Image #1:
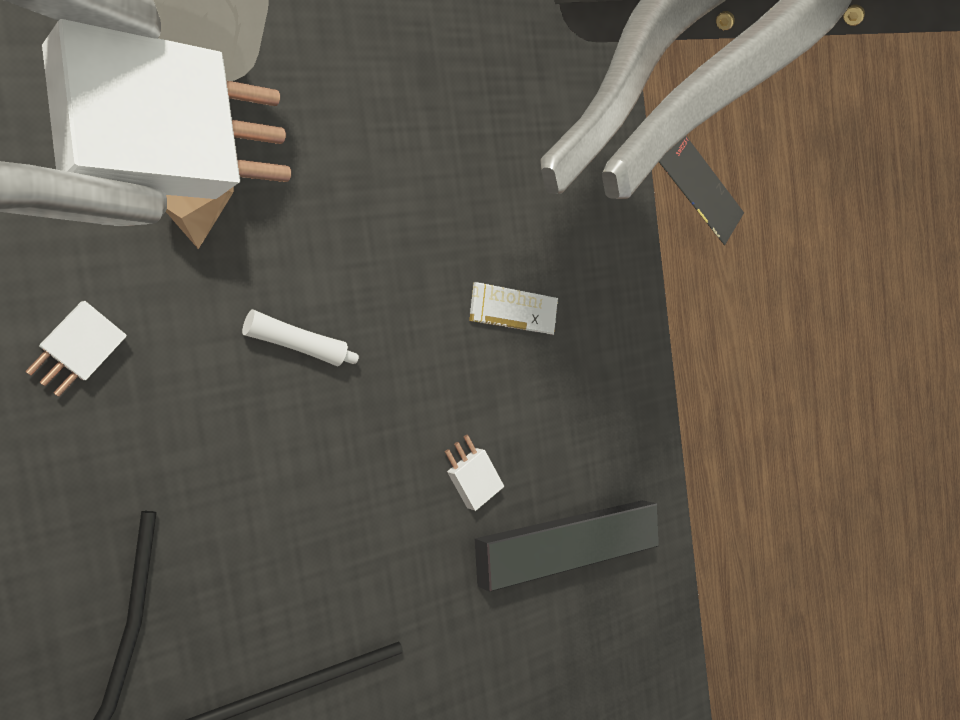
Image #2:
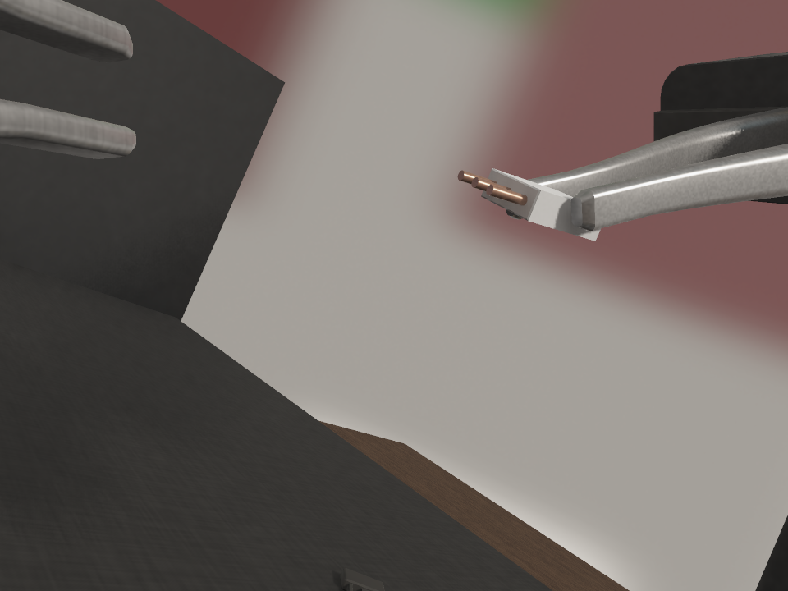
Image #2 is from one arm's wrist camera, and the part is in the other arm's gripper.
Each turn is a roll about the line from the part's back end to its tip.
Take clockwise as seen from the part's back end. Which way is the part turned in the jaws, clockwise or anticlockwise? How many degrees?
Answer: 12° anticlockwise

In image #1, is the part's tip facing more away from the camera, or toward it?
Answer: Away

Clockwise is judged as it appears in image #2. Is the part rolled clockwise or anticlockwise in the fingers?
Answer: Clockwise

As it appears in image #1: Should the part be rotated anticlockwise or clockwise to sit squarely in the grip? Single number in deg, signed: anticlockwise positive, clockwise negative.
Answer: -12

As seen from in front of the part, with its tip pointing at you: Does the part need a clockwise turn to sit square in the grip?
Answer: No
